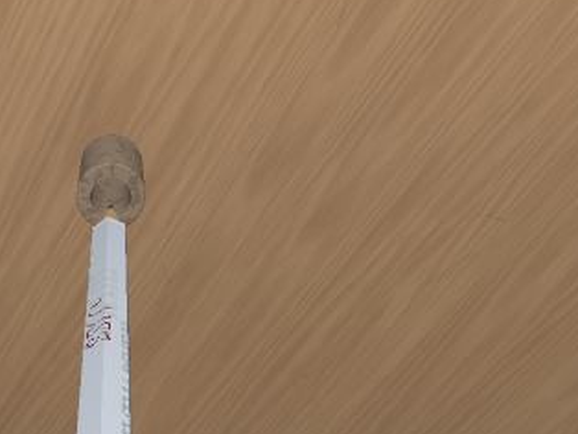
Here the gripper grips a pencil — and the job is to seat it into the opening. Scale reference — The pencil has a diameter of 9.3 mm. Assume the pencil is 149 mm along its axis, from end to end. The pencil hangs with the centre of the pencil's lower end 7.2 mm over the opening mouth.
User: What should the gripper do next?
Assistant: It's lined up and straight, so push it straight in.
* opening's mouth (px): (110, 197)
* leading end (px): (110, 206)
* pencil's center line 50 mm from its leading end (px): (108, 281)
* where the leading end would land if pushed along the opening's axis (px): (110, 198)
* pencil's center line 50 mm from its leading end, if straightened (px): (108, 282)
